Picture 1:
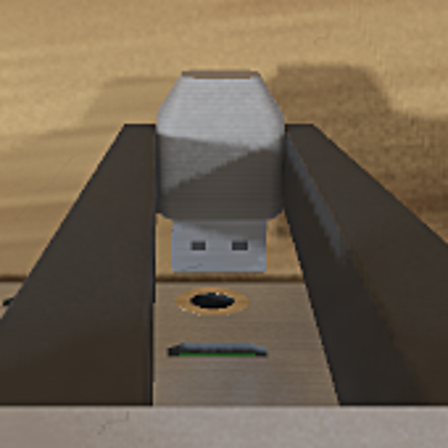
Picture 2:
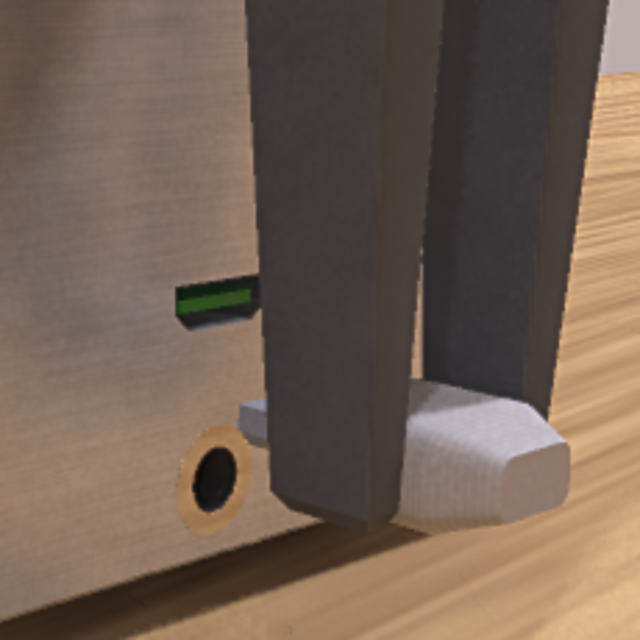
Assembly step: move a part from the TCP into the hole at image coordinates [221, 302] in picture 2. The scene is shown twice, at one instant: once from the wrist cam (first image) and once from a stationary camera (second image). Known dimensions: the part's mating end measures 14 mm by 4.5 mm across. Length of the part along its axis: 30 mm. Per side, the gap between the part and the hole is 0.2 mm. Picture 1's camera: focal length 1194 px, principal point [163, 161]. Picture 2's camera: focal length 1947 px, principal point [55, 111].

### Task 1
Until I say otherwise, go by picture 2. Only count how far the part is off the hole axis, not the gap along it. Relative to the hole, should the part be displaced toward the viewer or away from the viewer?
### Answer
Toward the viewer

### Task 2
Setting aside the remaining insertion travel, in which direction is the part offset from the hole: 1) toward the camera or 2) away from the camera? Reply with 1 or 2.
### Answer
2

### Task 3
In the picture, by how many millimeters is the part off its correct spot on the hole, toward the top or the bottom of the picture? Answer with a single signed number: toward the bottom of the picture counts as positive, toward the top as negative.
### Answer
+9.8 mm
